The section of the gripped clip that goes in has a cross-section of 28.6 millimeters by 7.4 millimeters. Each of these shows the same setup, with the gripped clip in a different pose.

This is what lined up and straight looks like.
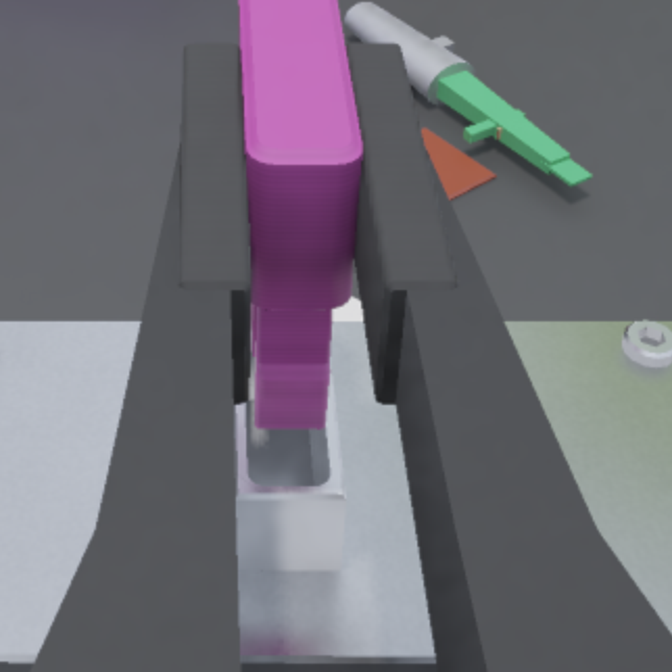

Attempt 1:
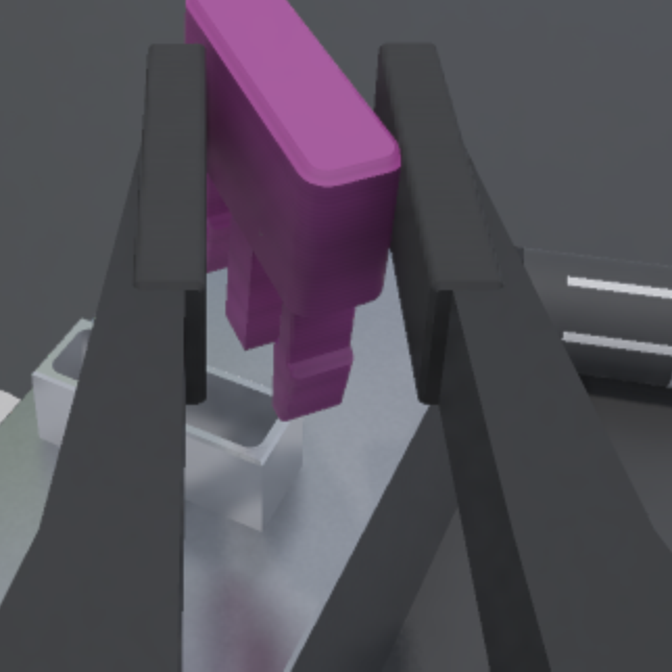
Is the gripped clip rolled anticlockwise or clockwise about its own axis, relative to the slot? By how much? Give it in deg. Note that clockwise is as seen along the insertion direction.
39.8° clockwise
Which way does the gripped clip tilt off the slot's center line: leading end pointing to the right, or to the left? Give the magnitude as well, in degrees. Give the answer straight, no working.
3.3° left
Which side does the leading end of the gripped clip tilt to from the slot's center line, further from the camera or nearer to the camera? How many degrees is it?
5.9° further
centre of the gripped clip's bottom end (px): (264, 327)
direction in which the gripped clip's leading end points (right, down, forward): [-0.03, 0.81, 0.59]
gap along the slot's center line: 16.2 mm

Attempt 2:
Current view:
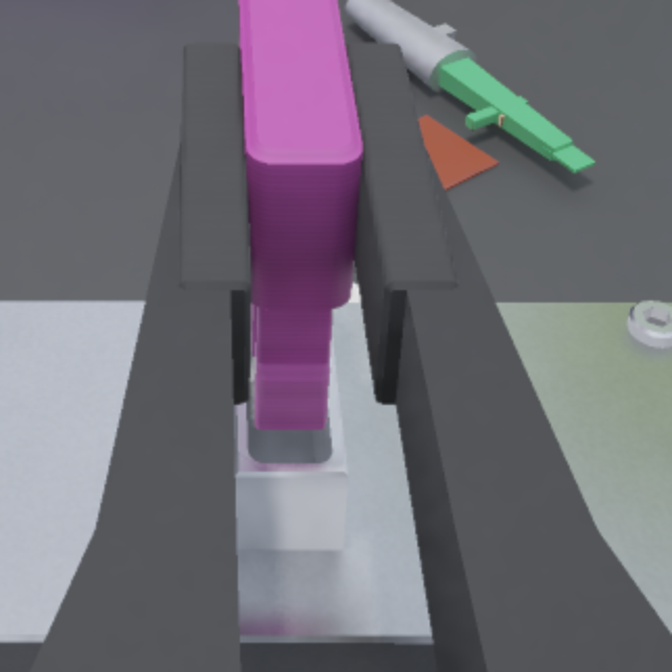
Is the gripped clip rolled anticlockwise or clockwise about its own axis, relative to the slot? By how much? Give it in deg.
0.0°
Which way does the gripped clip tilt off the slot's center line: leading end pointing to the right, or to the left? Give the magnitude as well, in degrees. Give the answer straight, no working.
0.0°
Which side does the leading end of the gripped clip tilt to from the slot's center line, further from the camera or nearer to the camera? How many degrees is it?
0.0°
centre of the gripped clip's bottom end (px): (284, 341)
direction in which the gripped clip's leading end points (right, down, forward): [0.01, 0.86, 0.52]
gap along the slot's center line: 2.4 mm

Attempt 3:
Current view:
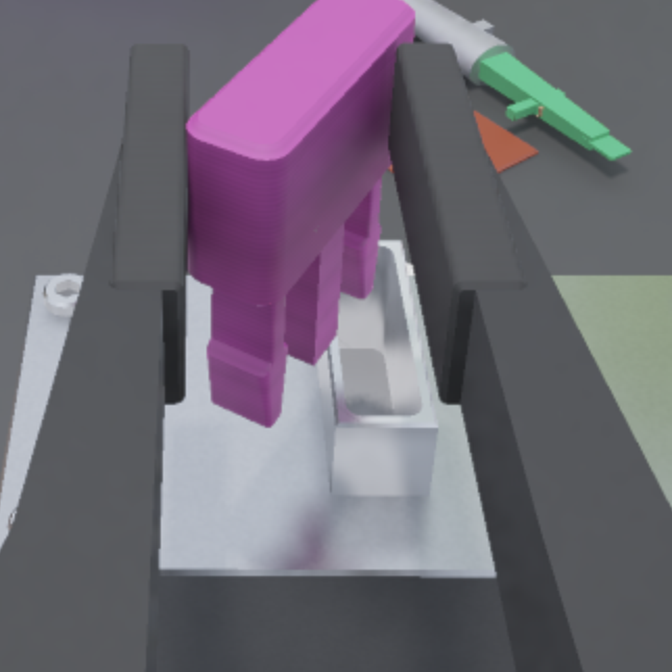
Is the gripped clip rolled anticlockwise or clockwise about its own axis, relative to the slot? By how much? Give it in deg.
31.2° clockwise
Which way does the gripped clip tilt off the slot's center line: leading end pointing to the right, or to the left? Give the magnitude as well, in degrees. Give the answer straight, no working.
0.0°
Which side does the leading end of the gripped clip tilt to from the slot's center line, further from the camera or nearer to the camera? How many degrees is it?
0.0°
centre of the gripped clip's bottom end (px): (296, 341)
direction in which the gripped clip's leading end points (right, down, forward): [0.01, 0.86, 0.52]
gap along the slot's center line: 9.2 mm

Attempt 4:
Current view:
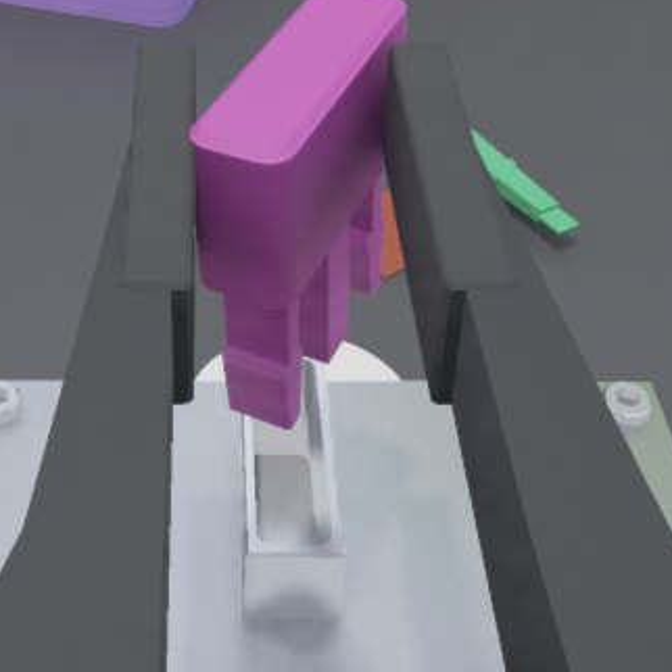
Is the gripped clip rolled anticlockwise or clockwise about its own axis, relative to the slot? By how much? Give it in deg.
27.9° clockwise
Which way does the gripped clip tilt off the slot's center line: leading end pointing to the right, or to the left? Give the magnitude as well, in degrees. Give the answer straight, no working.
2.7° right
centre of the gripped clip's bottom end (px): (308, 341)
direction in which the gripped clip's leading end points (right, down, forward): [0.05, 0.85, 0.52]
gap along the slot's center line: 23.9 mm

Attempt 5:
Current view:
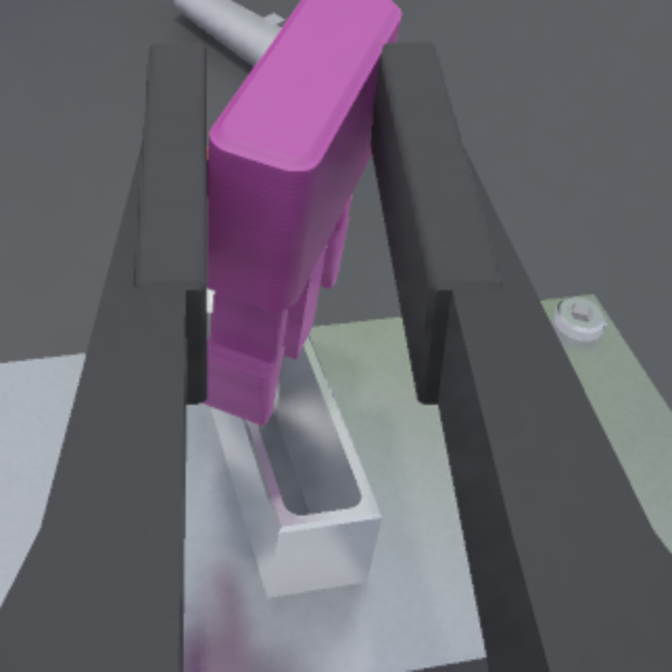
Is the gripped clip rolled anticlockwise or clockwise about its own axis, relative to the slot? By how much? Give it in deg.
35.6° clockwise
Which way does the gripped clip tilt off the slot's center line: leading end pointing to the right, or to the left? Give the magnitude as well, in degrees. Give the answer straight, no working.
0.0°
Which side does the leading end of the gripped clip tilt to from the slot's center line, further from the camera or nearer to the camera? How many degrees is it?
0.0°
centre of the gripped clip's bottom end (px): (273, 335)
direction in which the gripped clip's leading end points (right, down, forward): [-0.07, 0.83, 0.55]
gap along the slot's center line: 10.0 mm

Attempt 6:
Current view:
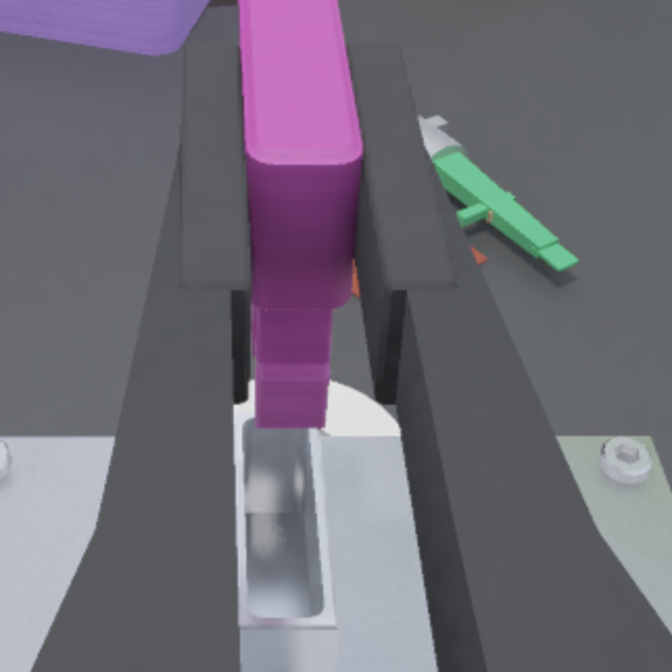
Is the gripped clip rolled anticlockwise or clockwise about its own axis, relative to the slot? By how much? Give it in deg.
0.0°
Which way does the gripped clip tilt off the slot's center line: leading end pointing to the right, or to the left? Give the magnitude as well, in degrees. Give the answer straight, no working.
0.3° left
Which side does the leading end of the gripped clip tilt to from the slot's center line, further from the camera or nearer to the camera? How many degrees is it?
0.1° further
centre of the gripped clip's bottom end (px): (284, 341)
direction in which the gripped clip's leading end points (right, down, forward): [0.01, 0.86, 0.52]
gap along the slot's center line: 28.3 mm

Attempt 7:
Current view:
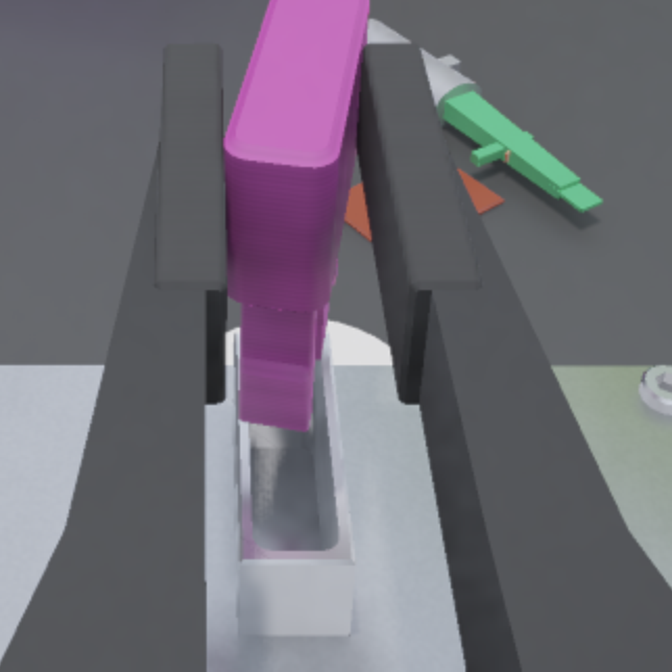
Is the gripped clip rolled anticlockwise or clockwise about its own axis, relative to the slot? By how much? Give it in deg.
11.7° clockwise
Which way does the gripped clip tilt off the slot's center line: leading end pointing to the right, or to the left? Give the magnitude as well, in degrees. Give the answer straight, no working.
0.0°
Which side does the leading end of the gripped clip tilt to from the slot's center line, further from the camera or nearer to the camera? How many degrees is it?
0.3° further
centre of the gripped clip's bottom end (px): (291, 340)
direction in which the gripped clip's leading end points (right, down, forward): [0.01, 0.85, 0.52]
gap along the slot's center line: 7.0 mm
